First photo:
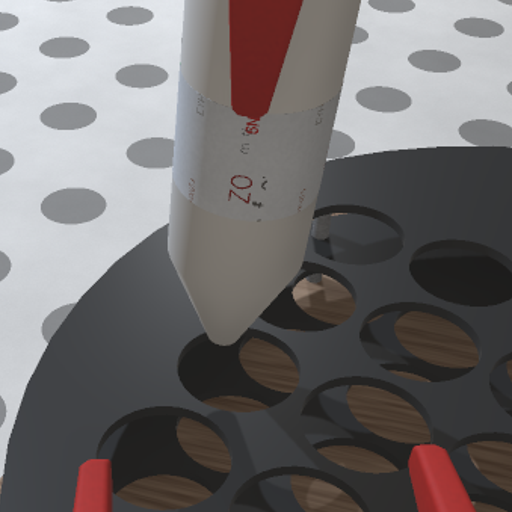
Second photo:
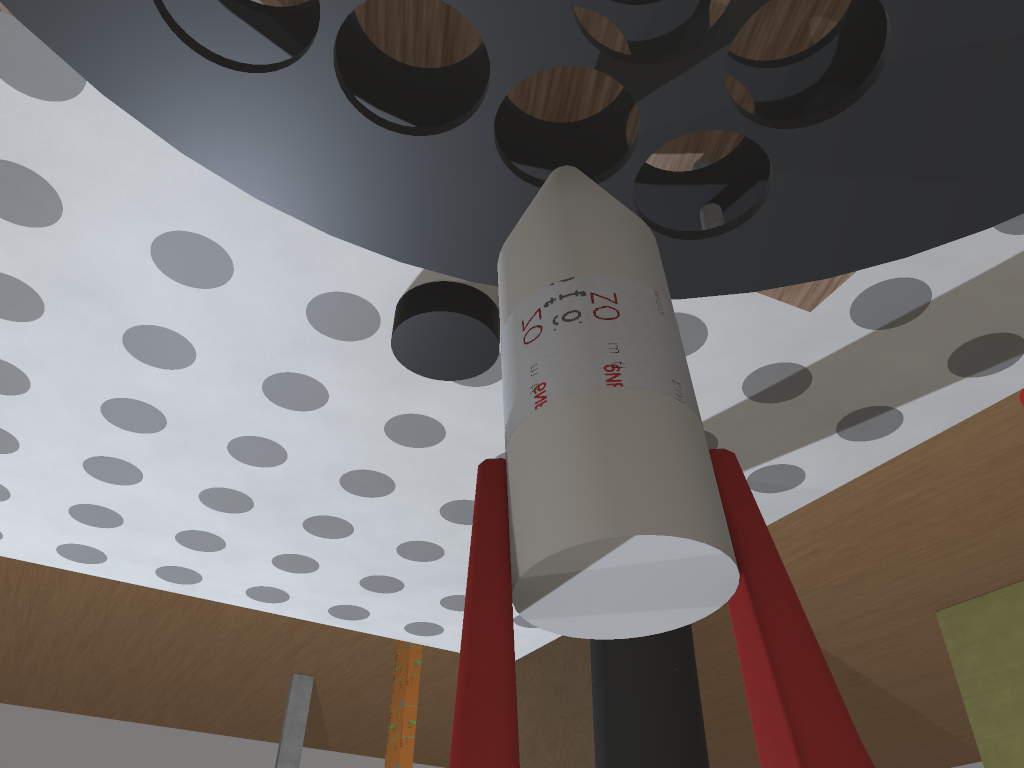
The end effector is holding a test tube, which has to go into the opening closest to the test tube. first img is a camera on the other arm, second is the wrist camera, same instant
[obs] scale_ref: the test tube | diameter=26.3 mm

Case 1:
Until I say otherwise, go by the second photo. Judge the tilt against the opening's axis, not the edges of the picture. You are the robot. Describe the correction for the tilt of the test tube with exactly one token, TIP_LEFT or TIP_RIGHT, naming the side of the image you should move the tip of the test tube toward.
TIP_RIGHT
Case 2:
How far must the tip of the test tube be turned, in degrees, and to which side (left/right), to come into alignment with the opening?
4 degrees, right
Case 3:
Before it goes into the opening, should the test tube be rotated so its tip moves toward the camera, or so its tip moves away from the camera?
It should be rotated so its tip moves toward the camera.
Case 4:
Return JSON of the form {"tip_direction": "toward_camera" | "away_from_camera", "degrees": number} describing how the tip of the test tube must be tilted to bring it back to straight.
{"tip_direction": "toward_camera", "degrees": 3}
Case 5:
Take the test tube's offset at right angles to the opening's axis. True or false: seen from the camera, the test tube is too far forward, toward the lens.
False
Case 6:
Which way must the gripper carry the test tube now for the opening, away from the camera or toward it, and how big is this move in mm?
Toward the camera, 3.8 mm.
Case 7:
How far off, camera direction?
3.8 mm too far from the camera.
